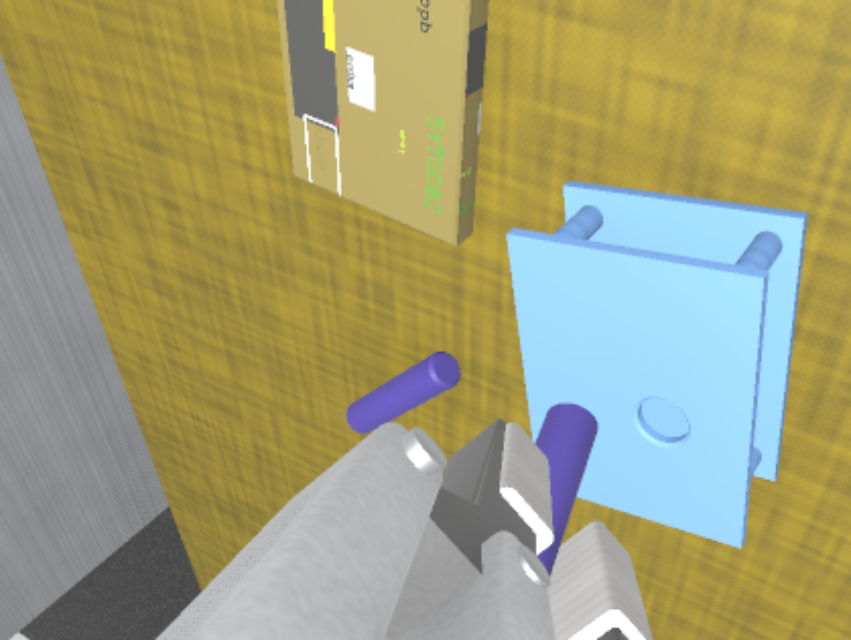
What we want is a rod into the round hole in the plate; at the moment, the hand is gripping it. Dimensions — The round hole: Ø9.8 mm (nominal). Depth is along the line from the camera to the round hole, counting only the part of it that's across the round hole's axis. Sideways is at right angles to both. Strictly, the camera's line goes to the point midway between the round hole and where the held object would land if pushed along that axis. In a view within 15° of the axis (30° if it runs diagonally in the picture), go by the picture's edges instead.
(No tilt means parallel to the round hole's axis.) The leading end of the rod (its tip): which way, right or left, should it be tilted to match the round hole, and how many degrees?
Right, 14.2°

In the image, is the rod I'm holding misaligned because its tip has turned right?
No

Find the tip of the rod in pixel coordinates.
(573, 419)

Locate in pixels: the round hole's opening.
(661, 423)

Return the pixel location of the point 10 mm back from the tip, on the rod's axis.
(557, 462)

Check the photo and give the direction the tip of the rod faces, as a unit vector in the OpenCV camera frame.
[0.28, -0.72, 0.64]

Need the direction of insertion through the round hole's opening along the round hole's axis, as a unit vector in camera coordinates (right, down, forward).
[0.49, -0.59, 0.64]

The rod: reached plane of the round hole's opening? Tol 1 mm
no

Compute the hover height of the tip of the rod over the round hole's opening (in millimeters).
11.6 mm

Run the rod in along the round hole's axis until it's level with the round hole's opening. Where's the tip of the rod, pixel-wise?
(603, 381)
